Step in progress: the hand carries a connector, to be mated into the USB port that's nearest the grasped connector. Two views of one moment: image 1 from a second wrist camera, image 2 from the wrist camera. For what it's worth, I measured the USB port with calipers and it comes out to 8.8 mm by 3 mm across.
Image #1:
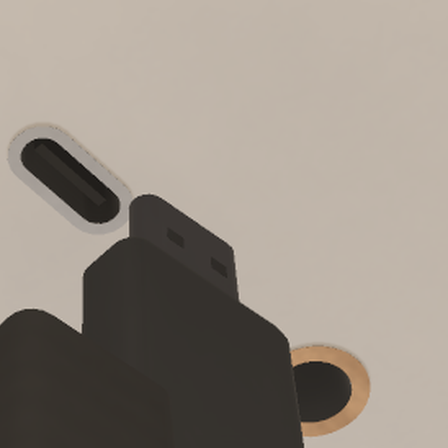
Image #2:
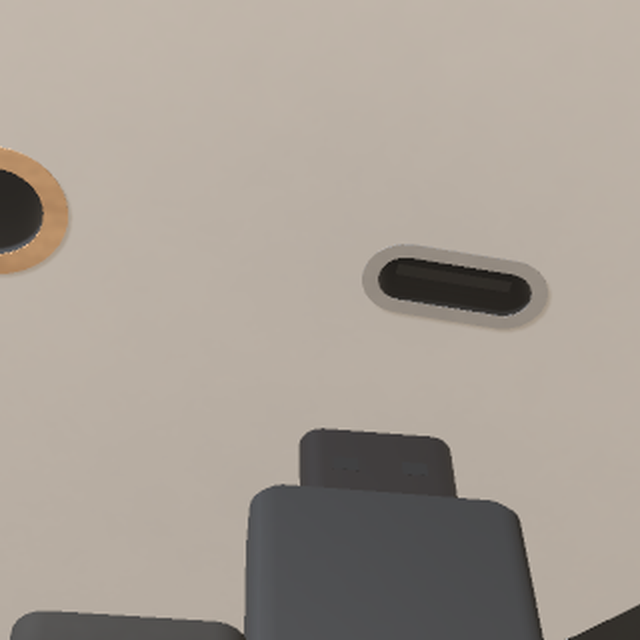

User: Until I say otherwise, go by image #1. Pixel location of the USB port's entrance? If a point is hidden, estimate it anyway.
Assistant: [71, 181]
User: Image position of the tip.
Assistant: [181, 229]
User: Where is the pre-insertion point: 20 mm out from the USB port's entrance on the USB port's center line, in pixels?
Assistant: [87, 368]
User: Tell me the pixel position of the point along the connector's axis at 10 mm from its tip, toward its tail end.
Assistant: [189, 340]
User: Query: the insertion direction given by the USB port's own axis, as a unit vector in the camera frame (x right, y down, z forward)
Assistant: [0.00, -0.43, 0.90]
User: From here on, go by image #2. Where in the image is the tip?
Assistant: [374, 448]
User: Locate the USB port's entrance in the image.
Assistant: [454, 286]
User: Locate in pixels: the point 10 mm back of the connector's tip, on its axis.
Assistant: [384, 567]
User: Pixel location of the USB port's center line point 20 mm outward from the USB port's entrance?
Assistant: [493, 544]
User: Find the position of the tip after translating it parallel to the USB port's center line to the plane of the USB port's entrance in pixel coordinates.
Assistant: [367, 354]
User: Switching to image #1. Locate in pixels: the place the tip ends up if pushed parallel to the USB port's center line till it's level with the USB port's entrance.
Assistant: [168, 163]
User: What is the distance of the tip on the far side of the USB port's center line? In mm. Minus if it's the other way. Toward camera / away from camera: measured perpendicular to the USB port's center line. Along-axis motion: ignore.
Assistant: -0.3
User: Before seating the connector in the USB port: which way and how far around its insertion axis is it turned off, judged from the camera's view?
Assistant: counterclockwise 7°
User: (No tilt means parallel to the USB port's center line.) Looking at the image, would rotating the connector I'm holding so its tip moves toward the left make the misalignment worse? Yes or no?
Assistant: No
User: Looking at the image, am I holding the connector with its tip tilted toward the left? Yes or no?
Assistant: No
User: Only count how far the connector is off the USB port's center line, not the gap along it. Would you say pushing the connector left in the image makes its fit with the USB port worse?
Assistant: No
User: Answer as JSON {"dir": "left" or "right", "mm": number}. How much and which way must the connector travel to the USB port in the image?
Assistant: {"dir": "left", "mm": 6.9}
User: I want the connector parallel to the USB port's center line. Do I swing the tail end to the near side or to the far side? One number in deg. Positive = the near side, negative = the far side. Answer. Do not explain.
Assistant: 5
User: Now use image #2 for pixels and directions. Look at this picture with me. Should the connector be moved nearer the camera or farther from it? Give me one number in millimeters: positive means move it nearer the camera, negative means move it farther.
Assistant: +4.4 mm
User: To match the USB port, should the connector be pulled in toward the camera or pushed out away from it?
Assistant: Pulled in
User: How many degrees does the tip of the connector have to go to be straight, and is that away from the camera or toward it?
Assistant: 7°, toward the camera
